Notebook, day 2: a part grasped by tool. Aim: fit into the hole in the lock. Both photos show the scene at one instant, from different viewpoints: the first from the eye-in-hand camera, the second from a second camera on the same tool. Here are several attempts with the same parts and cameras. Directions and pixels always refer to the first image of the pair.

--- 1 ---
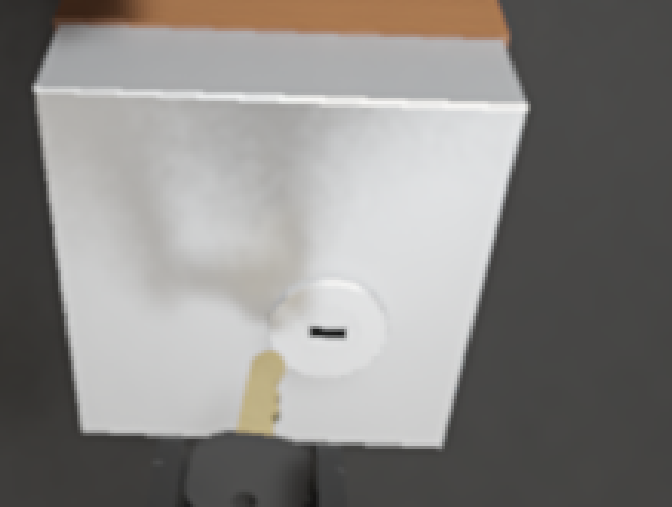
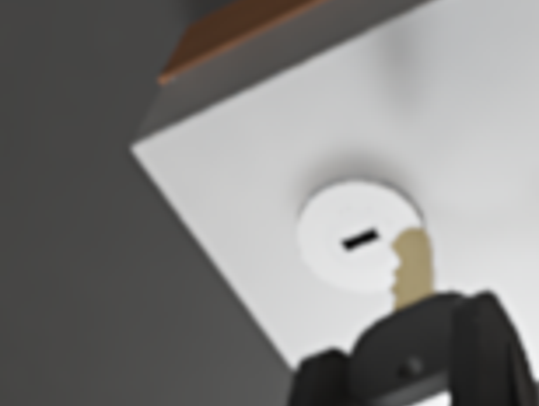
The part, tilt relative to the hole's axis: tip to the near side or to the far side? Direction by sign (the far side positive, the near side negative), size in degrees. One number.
1

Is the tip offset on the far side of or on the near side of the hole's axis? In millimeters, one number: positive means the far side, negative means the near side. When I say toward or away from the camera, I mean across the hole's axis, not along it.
0

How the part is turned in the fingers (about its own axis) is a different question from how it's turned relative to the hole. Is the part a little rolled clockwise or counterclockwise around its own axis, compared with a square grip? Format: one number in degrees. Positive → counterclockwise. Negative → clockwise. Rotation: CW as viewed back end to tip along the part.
0

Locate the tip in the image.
[271, 355]

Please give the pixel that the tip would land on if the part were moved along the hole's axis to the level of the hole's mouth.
[271, 334]

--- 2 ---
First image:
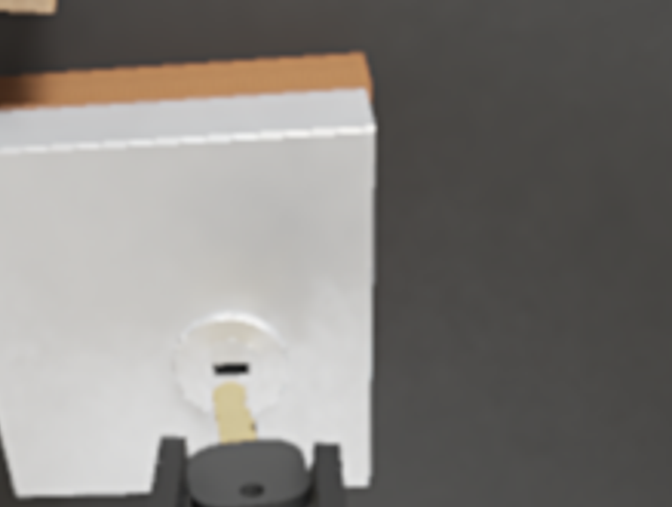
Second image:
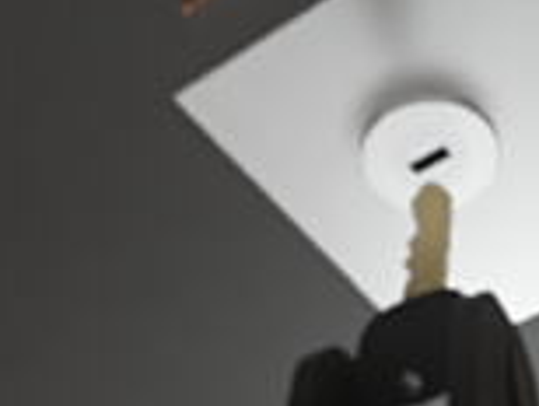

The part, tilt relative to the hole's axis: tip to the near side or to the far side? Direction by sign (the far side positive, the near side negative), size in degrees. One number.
4

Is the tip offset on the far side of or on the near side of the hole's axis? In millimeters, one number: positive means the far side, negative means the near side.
0

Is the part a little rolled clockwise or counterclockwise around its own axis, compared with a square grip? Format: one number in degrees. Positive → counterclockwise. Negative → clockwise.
6

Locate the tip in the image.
[228, 387]

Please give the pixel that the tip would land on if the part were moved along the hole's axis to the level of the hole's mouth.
[230, 369]

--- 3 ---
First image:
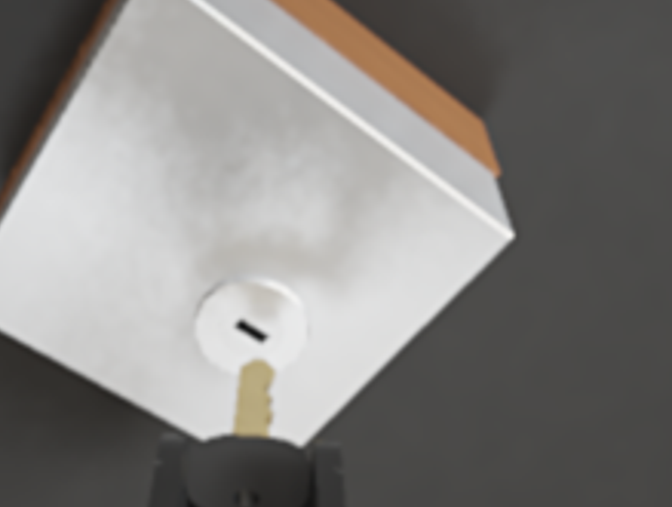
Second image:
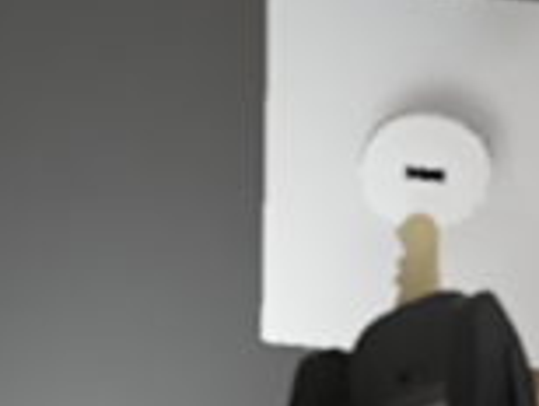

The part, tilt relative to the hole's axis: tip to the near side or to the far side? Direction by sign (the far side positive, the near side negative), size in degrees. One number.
1

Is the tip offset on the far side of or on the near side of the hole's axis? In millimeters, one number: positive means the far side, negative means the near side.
-1

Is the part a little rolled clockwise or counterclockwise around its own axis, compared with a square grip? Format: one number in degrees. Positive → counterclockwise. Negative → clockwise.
0

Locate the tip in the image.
[258, 364]

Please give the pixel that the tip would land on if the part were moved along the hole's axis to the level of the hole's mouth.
[260, 329]

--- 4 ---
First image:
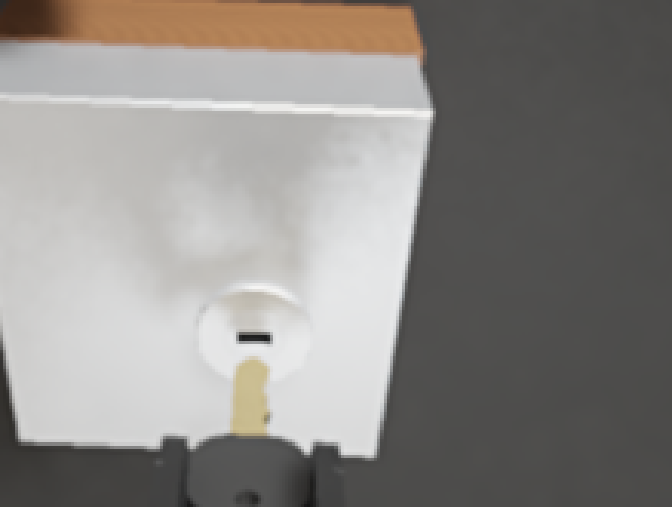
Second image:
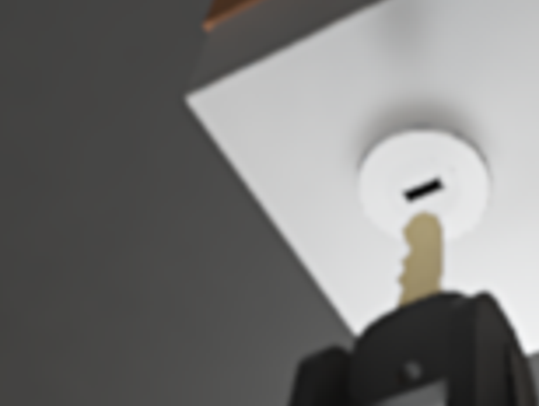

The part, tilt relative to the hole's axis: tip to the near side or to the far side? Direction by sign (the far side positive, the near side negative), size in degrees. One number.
0

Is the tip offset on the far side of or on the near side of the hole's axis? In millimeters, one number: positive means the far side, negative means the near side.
0

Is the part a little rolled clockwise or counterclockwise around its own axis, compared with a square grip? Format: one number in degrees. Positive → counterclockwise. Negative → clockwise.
0

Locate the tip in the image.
[253, 362]

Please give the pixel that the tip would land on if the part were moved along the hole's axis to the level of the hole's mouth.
[254, 338]
